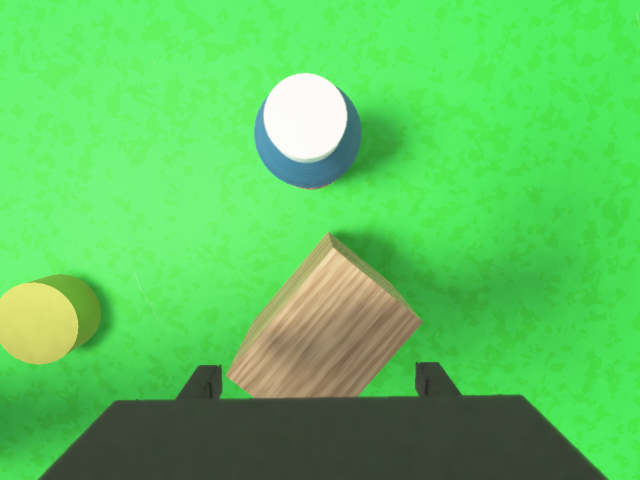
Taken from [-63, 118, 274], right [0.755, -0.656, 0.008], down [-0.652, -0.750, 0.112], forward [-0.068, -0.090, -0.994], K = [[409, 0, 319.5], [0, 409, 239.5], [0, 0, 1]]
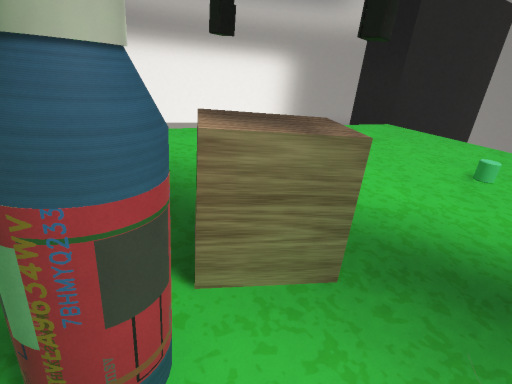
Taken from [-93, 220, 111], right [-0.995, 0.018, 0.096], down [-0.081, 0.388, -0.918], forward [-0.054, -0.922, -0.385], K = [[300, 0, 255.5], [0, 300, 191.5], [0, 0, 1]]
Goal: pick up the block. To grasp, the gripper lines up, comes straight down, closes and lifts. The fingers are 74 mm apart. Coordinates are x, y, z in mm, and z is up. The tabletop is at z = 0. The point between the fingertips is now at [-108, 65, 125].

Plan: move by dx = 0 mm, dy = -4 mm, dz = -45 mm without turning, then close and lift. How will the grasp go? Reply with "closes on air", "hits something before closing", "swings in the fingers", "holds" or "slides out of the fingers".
hits something before closing

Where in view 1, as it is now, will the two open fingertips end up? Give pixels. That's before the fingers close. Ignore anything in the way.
[248, 342] and [398, 340]

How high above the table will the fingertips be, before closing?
80 mm
